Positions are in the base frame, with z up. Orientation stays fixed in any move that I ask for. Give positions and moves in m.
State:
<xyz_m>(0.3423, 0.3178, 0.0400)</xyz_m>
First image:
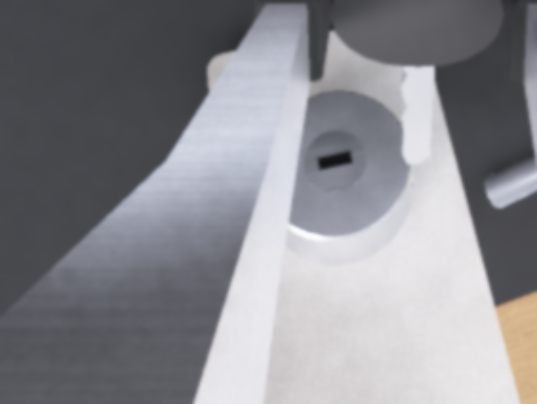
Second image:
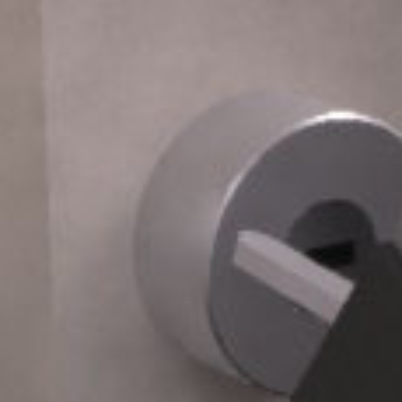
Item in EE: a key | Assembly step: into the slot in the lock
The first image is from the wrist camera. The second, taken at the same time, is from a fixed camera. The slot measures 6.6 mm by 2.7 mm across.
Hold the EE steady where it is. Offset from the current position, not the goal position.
(0.0000, 0.0000, 0.0000)
